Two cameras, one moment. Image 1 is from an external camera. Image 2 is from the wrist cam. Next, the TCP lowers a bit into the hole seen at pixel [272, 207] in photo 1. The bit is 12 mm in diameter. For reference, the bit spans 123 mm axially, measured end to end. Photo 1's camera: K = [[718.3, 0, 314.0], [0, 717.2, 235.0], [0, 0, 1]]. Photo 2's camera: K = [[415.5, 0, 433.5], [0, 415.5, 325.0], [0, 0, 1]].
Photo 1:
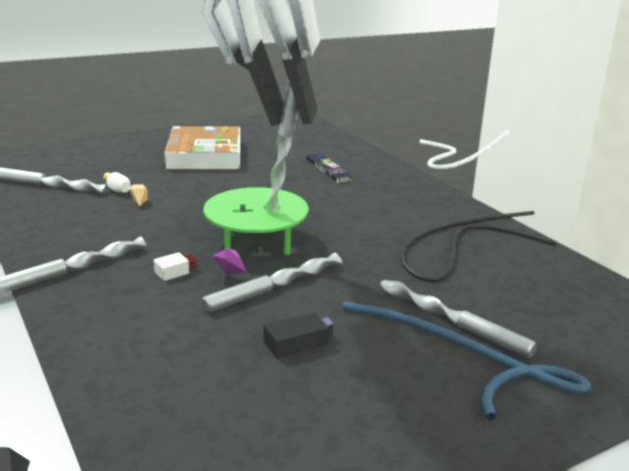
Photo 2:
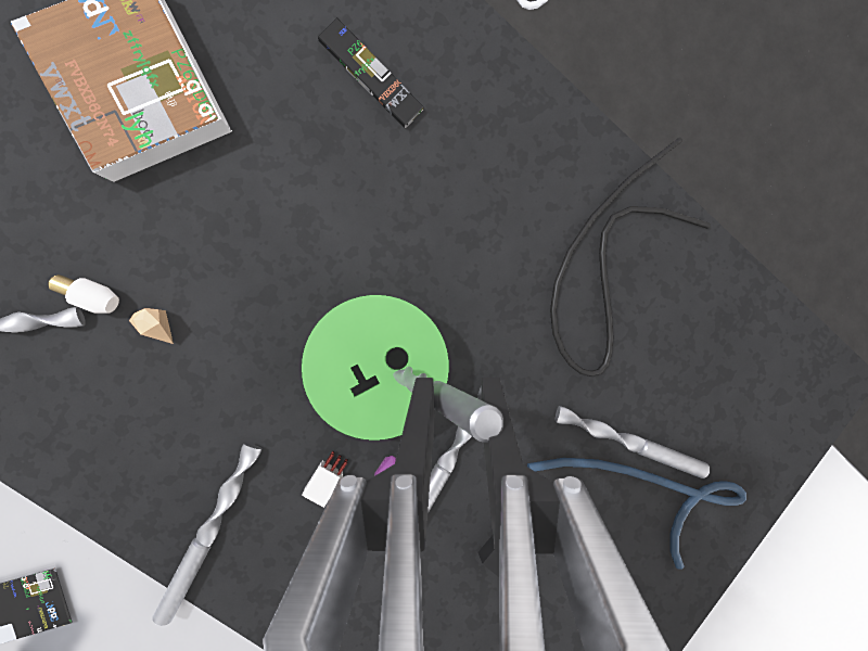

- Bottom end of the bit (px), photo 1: x=271, y=210
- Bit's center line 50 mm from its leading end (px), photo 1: x=281, y=155
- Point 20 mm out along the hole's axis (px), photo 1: x=272, y=185
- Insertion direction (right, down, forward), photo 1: [-0.03, 0.90, 0.44]
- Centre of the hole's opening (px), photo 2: x=397, y=358
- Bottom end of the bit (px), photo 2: x=402, y=373
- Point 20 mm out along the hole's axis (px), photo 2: x=398, y=363
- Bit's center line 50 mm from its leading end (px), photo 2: x=425, y=387
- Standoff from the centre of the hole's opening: 1.4 mm
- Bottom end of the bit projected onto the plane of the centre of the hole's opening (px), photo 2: x=402, y=373
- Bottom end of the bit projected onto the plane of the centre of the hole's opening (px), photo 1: x=271, y=212
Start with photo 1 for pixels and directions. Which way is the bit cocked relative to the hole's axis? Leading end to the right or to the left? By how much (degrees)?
Left, 9 degrees
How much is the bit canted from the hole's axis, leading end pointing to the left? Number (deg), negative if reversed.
+9
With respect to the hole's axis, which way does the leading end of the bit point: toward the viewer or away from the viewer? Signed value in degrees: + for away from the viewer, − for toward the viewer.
+3
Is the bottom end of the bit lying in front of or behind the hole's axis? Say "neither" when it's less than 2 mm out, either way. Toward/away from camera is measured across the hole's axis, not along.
In front
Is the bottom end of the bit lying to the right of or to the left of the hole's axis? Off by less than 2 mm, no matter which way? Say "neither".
neither
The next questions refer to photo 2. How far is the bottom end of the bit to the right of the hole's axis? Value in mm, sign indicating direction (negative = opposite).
+3.2
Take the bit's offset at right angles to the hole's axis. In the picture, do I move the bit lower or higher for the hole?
Move it higher in the picture.
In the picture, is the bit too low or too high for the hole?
It's too low in the picture.
